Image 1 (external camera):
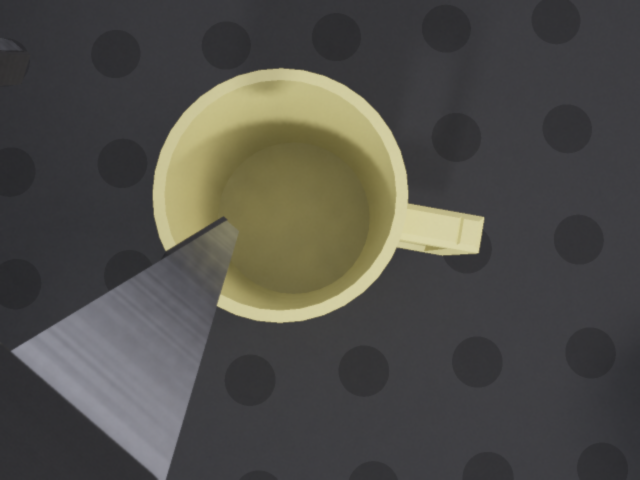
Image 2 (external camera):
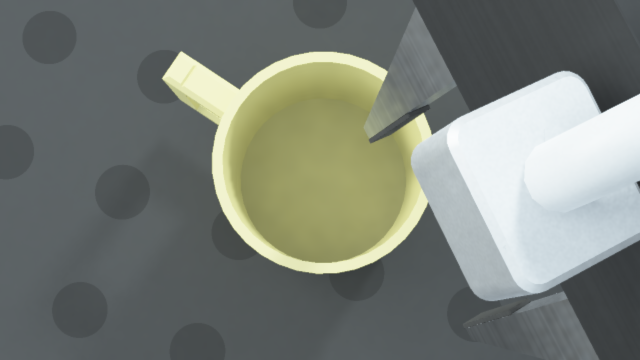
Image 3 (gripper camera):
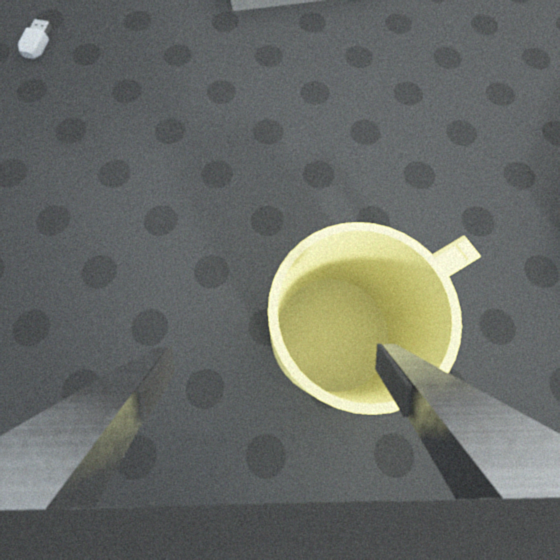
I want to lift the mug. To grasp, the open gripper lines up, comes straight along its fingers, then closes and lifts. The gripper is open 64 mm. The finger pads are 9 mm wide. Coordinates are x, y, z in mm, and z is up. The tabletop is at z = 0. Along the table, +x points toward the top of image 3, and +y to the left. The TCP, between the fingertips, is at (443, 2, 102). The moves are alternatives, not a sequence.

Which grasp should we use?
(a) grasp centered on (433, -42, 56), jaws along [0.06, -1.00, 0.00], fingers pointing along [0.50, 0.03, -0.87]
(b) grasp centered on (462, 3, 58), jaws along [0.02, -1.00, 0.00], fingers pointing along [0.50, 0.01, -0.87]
(b)

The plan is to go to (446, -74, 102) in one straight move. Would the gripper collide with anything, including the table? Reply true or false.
false

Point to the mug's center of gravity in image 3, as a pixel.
(351, 320)

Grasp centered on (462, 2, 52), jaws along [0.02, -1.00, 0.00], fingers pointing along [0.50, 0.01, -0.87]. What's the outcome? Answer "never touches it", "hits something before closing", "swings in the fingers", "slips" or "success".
success

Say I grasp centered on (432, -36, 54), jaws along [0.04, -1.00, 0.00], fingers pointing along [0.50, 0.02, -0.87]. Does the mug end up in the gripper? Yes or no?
No

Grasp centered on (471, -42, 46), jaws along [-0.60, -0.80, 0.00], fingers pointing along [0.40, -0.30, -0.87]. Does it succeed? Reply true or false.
false

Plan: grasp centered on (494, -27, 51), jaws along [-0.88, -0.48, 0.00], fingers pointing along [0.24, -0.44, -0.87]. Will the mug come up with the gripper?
Yes

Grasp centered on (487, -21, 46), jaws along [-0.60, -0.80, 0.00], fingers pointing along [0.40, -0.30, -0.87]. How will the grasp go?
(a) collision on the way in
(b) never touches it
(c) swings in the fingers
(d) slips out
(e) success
e

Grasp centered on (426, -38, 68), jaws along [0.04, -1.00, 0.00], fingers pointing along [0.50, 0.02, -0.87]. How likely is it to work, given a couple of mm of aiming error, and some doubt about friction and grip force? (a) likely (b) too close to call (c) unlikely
c

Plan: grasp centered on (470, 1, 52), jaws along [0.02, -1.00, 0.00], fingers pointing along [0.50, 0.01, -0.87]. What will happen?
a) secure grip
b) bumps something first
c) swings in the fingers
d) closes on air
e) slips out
a

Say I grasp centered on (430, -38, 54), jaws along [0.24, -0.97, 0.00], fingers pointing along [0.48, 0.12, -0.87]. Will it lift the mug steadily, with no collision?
No

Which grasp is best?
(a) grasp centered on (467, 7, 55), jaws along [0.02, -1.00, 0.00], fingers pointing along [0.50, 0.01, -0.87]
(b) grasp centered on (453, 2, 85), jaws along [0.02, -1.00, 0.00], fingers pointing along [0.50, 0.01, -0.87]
(a)

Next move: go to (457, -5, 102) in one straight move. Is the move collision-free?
Yes

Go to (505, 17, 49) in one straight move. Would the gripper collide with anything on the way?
Yes.
